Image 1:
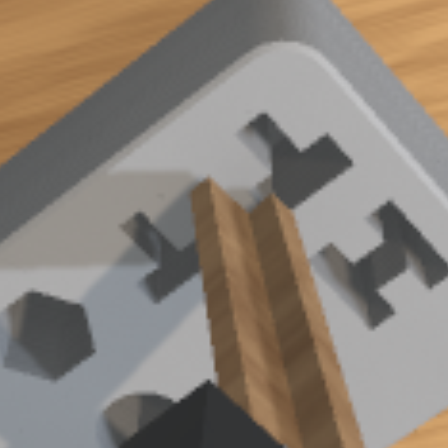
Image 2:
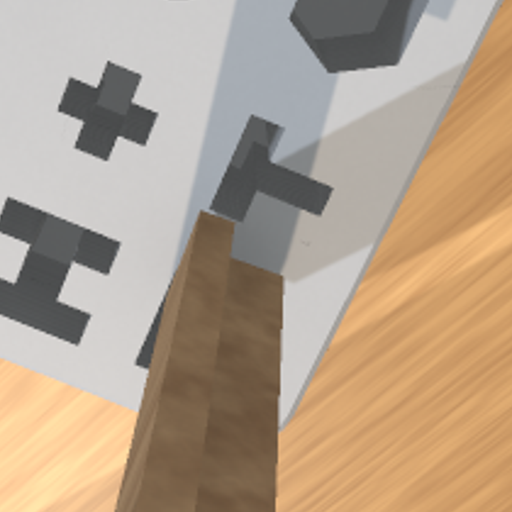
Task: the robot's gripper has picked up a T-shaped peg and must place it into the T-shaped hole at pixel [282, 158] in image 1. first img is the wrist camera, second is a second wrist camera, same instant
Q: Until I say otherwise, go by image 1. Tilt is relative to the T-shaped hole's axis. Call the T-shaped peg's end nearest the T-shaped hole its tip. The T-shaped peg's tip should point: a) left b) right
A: b

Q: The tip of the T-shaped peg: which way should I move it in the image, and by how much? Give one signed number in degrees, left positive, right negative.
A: -5°

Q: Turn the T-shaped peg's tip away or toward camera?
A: toward

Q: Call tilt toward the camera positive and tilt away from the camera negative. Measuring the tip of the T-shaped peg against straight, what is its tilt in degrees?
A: -2°

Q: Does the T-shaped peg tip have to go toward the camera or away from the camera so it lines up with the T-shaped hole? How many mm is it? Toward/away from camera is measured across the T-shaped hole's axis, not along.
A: toward, 7 mm

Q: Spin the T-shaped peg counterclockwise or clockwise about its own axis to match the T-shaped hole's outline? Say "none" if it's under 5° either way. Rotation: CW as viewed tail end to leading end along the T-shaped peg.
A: none

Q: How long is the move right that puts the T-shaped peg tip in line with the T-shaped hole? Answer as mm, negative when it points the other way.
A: 8

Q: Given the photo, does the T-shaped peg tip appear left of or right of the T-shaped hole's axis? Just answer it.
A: left
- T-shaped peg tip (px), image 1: (229, 211)
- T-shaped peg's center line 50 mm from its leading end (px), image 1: (268, 402)
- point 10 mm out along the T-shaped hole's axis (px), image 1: (284, 189)
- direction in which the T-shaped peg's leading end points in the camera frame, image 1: [-0.12, -0.35, 0.93]
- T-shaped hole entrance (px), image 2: (206, 338)
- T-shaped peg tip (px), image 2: (231, 269)
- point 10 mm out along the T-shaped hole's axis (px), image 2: (204, 370)
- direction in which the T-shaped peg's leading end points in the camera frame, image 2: [0.12, -0.41, 0.90]
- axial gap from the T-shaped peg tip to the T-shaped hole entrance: 2 mm
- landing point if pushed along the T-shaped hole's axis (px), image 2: (231, 265)
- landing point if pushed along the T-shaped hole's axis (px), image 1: (229, 206)

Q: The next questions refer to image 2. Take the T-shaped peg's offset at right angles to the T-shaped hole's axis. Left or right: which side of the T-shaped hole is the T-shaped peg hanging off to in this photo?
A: right

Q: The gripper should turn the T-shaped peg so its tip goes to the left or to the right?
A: So the tip goes to the left.

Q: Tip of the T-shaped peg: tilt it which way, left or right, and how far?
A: 3° to the left
